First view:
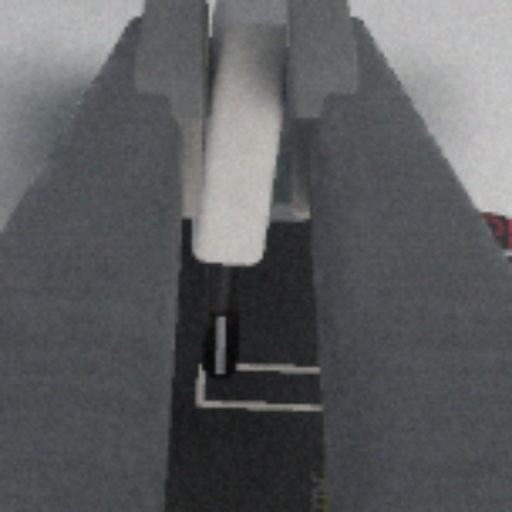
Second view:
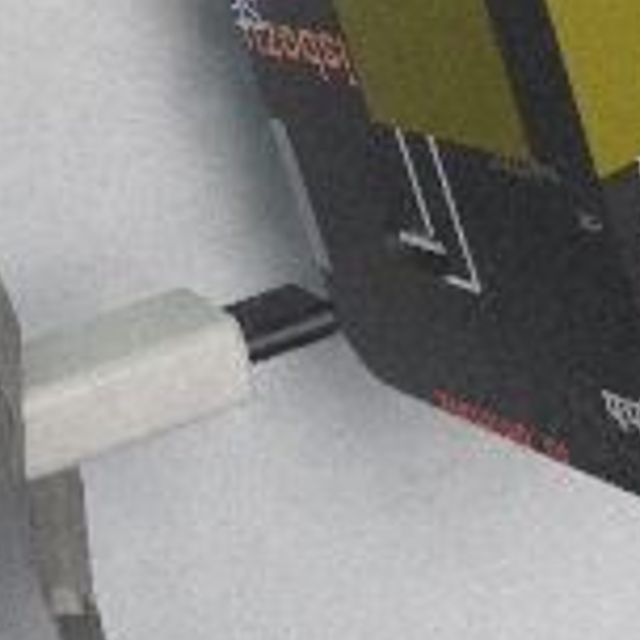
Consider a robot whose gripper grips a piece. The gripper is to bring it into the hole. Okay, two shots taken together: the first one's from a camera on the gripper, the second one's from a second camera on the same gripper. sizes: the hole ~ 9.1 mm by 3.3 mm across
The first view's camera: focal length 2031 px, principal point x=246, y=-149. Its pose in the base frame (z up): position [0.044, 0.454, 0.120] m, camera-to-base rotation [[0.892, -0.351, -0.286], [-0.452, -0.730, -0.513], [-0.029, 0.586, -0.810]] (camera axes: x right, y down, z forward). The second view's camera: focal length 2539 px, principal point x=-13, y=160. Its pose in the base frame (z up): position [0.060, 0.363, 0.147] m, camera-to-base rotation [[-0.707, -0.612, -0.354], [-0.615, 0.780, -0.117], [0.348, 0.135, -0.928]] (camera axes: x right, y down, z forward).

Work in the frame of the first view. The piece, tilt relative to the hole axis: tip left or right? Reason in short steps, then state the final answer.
Tip at x=218, y=281
20 mm back along its center line: x=242, y=97
If it were straight, that would be at x=222, y=113
The difference has a component of 20.1 px right
At about 12.18 px/mm, that's 20.1 / 12.18 = 1.7 mm
Its back end leans asin(1.7 / 20) = 5° that way, so its tip points left
So: left

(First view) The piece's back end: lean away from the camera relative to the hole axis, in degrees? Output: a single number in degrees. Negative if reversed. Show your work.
Tip at x=218, y=281
20 mm back along its center line: x=242, y=97
If it were straight, that would be at x=222, y=113
The difference has a component of 18.6 px away from the camera
At about 8.38 px/mm, that's 18.6 / 8.38 = 2.2 mm
Its back end leans asin(2.2 / 20) = 6° that way, so its tip points towards the camera
So: 6

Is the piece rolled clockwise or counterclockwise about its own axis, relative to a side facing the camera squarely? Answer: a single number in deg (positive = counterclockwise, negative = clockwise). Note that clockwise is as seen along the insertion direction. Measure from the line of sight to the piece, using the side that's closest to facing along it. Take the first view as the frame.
5

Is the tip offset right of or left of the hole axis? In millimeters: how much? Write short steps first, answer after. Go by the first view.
Tip at x=218, y=281, hole at x=220, y=338
Gap along the axis ≈ 8.6 mm
Pushed straight in, it lands at x=217, y=346
Its miss has a component of 3.2 px left
Scale that way ≈ 11.1 px/mm
Offset = 3.2 / 11.1 = 0.3 mm
So: 0.3 mm left

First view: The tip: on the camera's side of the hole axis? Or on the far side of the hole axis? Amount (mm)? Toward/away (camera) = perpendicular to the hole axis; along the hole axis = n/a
0.9 mm to the camera's side

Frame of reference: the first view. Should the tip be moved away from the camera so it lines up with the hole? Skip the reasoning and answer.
yes

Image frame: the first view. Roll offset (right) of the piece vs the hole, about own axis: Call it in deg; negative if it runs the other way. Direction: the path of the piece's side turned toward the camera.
2
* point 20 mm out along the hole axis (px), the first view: x=224, y=180
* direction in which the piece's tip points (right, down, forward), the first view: [-0.10, 0.86, 0.49]
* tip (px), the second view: x=316, y=307
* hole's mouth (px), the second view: x=414, y=248
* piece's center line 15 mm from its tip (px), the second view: x=109, y=380
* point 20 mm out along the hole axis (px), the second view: x=164, y=373
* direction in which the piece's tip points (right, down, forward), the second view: [0.93, -0.31, 0.18]
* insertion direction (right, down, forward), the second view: [0.88, -0.40, 0.27]
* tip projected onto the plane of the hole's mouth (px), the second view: x=423, y=254
